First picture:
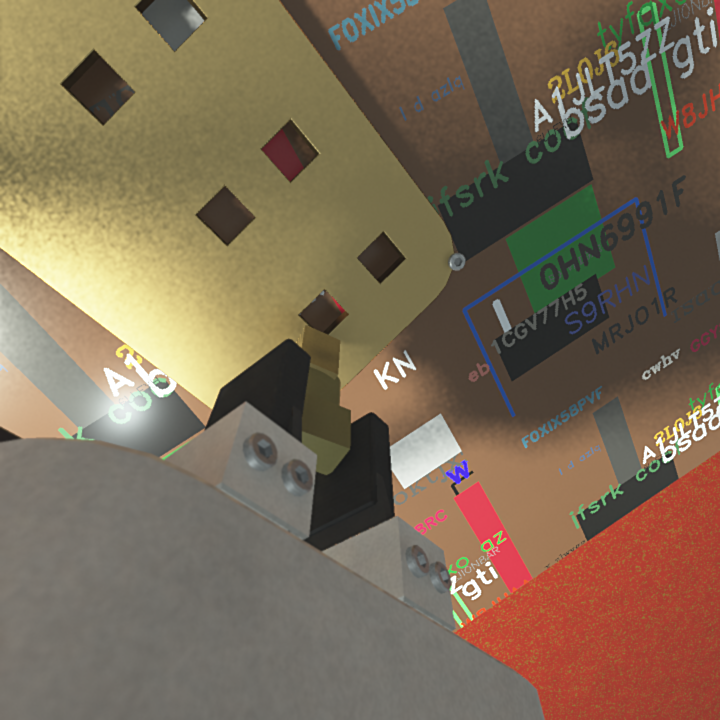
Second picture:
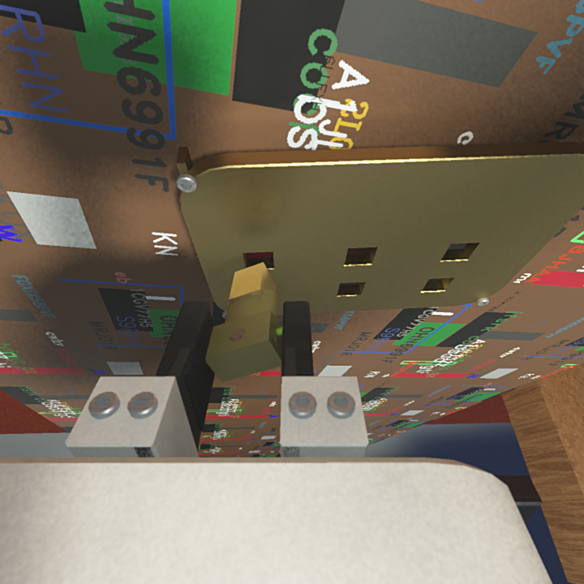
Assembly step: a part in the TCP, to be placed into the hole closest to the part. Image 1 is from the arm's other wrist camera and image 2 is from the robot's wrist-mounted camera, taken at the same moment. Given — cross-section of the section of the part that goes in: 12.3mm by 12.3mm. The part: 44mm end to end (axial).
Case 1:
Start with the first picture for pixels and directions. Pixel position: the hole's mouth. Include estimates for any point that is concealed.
(324, 314)
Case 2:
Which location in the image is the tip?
(315, 345)
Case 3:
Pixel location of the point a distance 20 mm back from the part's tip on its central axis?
(309, 385)
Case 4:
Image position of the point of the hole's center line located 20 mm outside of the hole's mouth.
(335, 329)
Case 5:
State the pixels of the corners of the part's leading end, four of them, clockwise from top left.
(306, 325), (339, 339), (323, 364), (291, 351)
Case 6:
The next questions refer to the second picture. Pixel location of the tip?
(255, 278)
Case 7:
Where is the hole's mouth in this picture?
(259, 261)
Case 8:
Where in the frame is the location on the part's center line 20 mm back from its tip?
(251, 310)
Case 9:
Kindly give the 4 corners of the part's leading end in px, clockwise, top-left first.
(236, 271), (263, 262), (275, 285), (249, 293)
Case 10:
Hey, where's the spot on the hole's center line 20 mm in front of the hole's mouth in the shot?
(259, 300)
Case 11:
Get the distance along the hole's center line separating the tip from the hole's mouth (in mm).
14 mm
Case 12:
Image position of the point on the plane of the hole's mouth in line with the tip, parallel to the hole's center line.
(255, 249)
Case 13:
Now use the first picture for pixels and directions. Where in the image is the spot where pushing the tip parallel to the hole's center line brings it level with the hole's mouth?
(308, 333)
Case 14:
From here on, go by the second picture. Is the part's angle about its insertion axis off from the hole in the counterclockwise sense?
Yes.
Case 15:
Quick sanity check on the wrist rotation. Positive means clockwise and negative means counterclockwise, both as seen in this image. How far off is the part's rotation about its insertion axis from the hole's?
-22°
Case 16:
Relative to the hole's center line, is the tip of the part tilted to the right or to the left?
right
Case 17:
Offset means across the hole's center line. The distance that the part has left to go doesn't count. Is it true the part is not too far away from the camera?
Yes
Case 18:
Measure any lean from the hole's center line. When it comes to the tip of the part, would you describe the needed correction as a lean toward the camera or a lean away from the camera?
Toward
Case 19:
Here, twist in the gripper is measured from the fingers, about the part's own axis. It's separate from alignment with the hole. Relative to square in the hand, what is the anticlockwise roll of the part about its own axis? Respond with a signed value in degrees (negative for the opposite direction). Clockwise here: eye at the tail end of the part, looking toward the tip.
22
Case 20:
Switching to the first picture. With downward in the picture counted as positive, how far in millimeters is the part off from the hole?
+7 mm
